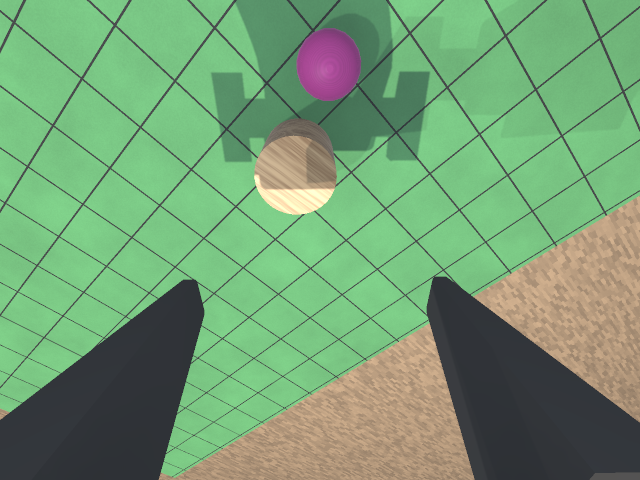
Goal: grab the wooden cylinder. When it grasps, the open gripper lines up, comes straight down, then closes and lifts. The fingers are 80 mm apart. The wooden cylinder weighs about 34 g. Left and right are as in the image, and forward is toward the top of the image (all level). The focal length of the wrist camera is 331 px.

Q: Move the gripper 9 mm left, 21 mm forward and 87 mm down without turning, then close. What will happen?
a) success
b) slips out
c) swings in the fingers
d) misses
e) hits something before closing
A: a
